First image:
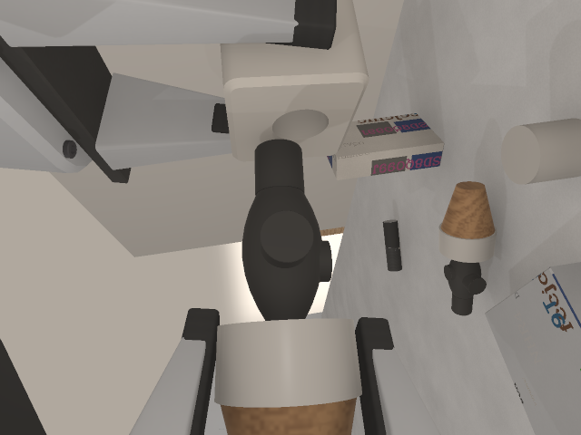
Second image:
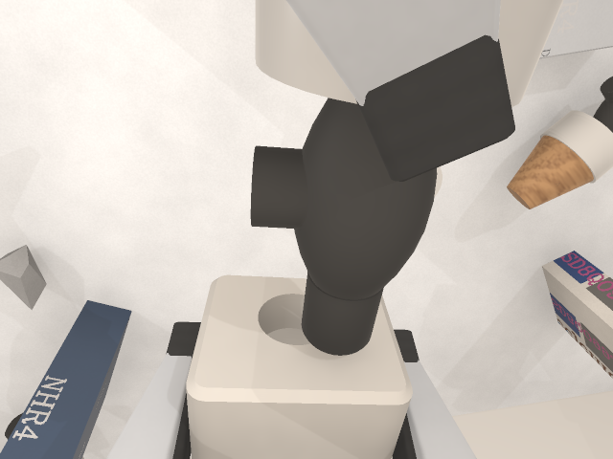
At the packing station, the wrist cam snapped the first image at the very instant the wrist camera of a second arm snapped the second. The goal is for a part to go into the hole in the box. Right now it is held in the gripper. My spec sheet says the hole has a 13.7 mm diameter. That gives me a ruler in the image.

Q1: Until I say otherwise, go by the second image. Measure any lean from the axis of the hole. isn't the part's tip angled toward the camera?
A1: no
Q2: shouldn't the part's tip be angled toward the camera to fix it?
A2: yes
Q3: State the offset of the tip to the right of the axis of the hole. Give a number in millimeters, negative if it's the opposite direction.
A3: 7
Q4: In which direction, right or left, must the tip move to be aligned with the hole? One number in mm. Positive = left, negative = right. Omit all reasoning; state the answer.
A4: 7
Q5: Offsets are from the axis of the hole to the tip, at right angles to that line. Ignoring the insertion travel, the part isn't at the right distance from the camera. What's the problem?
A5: It's too close to the camera.
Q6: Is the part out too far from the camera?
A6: No
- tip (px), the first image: (278, 150)
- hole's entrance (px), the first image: (300, 125)
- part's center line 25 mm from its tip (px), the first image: (282, 246)
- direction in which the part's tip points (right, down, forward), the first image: [-0.05, -0.95, 0.31]
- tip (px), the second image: (336, 328)
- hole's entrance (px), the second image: (295, 317)
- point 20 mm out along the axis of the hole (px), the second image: (305, 223)
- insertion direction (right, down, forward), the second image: [-0.09, 0.86, 0.49]
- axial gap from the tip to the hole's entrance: 3 mm
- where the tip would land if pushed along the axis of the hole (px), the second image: (334, 340)
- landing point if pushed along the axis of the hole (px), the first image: (277, 140)
